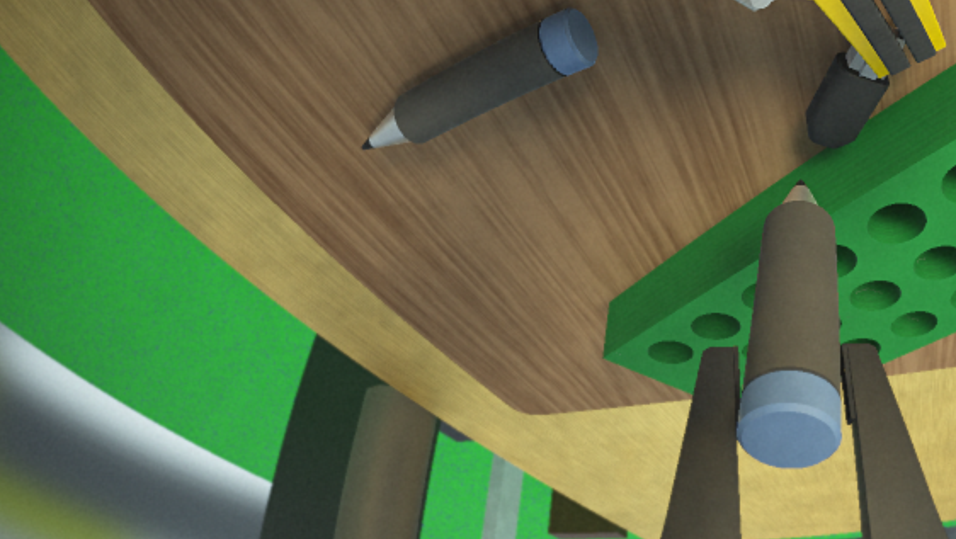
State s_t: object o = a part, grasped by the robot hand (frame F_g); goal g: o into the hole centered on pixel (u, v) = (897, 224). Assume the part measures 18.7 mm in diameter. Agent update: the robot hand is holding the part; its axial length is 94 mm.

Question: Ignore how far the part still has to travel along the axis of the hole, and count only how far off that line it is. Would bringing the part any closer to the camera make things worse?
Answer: Yes
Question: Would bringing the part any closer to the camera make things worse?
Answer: Yes
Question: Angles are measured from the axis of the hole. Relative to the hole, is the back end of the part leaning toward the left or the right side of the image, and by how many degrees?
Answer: Toward the left side, 2.2 degrees
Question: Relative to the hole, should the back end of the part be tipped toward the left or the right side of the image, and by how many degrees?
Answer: Toward the right side, 2.2 degrees
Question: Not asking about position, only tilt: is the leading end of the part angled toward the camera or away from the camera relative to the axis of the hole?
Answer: Away
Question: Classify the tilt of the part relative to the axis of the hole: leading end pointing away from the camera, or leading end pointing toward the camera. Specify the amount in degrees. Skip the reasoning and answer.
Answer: Away, 16.9 deg
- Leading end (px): [800, 182]
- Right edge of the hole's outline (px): [926, 219]
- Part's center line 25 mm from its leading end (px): [799, 227]
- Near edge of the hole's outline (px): [895, 203]
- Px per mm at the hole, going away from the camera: 2.0
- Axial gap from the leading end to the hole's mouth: 2 mm
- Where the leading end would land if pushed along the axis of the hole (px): [800, 178]
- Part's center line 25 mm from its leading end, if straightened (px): [808, 247]
